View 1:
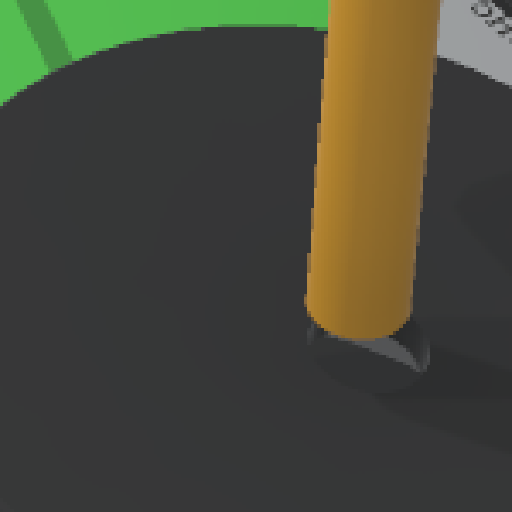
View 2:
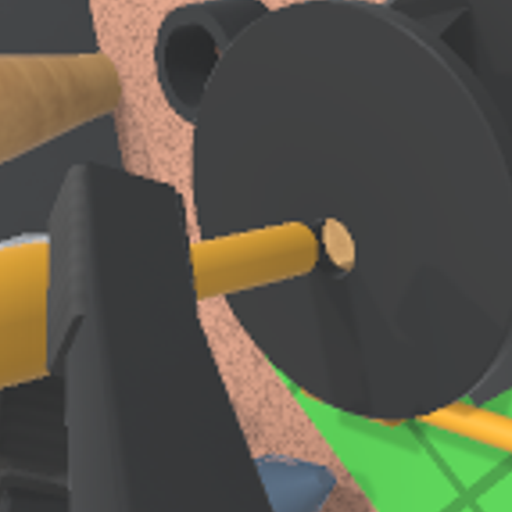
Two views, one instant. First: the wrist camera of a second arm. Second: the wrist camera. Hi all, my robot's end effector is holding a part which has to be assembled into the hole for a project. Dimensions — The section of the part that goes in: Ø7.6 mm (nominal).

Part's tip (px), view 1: [357, 311]
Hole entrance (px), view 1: [369, 345]
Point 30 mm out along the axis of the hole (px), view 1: [440, 59]
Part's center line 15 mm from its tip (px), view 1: [371, 151]
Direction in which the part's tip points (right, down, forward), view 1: [0.00, 0.82, 0.57]
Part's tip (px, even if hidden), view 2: [300, 247]
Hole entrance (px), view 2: [330, 247]
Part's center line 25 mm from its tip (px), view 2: [176, 276]
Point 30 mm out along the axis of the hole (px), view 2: [175, 309]
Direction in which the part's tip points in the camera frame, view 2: [0.74, -0.18, 0.64]
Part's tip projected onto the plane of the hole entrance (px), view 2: [322, 239]
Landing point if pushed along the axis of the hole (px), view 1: [347, 353]

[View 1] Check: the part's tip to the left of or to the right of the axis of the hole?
Left

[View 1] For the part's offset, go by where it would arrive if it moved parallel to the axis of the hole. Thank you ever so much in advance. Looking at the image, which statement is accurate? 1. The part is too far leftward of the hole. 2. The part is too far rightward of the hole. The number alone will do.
1

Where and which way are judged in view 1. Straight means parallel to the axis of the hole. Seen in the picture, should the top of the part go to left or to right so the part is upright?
right

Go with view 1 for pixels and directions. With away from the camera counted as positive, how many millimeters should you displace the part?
1.3 mm

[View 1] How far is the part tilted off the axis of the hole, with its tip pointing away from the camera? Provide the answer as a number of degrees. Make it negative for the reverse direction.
-6

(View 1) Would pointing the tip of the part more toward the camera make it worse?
Yes
